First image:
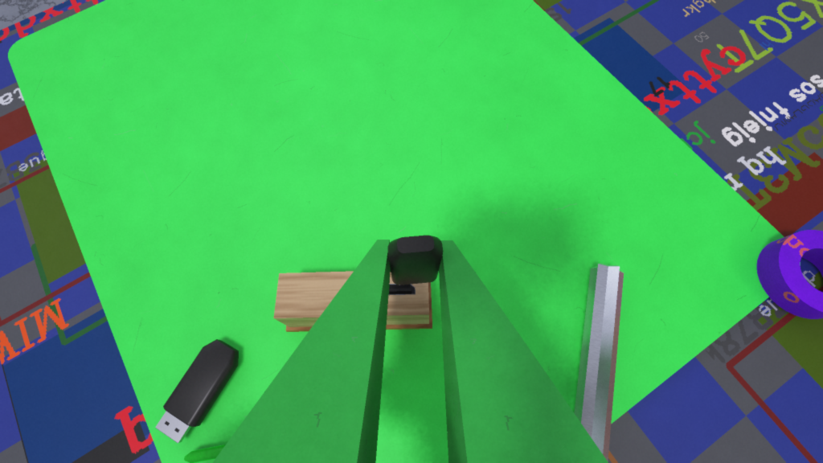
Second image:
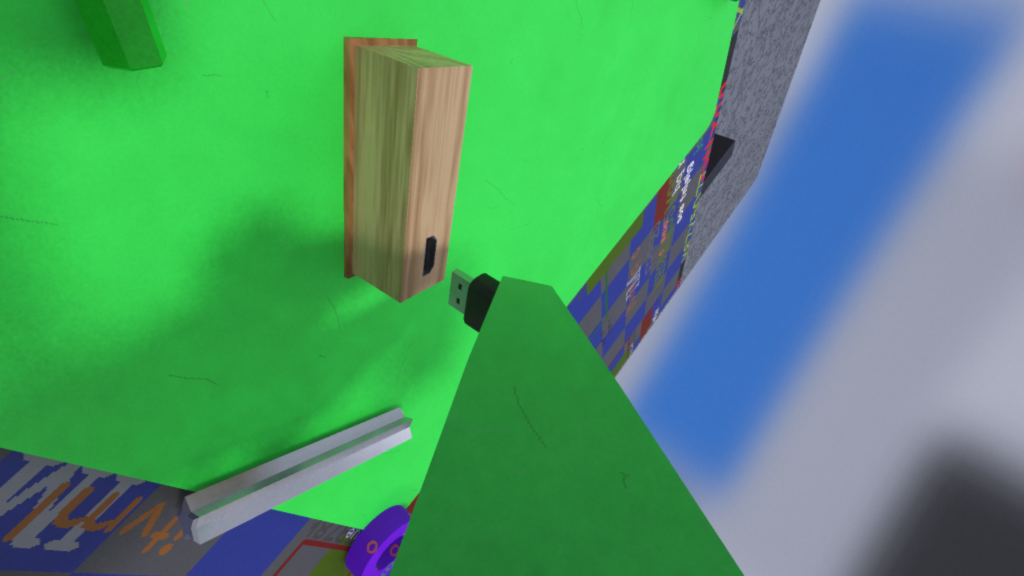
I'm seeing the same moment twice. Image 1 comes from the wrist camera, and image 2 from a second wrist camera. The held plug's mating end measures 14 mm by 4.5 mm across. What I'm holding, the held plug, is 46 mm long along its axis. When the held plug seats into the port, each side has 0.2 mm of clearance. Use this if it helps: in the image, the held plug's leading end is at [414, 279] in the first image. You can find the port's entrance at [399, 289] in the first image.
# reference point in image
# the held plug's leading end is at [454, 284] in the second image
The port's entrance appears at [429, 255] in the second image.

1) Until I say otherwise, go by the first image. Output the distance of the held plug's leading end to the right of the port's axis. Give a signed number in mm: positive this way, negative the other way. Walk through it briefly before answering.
Leading end at [414, 279], port at [399, 289]
Gap along the axis ≈ 10.3 mm
Pushed straight in, it lands at [414, 285]
Its miss has a component of 15.5 px to the right
Scale that way ≈ 2.09 px/mm
Offset = 15.5 / 2.09 = 7.4 mm
So: +7.4
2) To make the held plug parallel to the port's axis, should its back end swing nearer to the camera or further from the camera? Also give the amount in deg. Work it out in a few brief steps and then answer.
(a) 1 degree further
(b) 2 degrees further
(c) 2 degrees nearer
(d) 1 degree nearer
Leading end at [414, 279]
30 mm back along its center line: [414, 258]
If it were straight, that would be at [411, 256]
The difference has a component of 2.6 px nearer to the camera
At about 2.45 px/mm, that's 2.6 / 2.45 = 1.1 mm
Its back end leans asin(1.1 / 30) = 2° that way, so its leading end points further from the camera
So: b
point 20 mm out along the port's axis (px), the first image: [396, 276]
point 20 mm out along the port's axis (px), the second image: [476, 281]
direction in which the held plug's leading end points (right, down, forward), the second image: [-0.78, -0.48, 0.39]
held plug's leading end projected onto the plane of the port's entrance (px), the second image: [431, 271]
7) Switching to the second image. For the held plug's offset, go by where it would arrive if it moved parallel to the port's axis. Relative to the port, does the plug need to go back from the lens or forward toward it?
Forward toward the lens, 5.9 mm.
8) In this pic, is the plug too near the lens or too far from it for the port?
Too far
